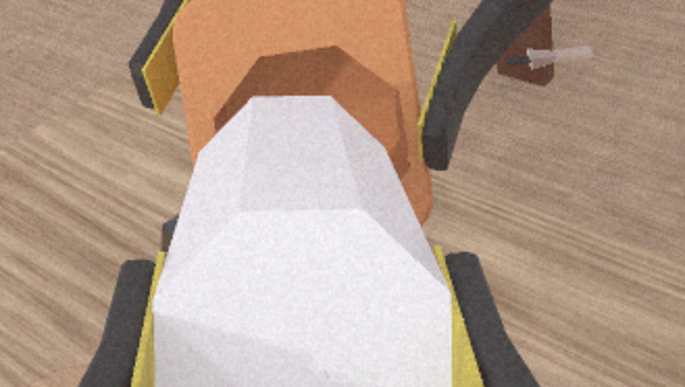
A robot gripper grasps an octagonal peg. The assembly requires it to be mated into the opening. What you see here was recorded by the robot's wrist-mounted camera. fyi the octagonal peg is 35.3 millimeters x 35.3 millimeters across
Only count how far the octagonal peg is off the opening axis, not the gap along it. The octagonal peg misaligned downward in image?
Yes
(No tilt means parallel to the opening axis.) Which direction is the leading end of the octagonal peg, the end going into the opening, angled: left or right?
left
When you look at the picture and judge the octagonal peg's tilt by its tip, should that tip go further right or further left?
The tip should go further right.
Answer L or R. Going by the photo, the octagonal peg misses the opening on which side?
L
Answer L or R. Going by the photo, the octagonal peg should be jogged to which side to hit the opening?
R
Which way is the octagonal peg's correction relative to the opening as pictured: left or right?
Right
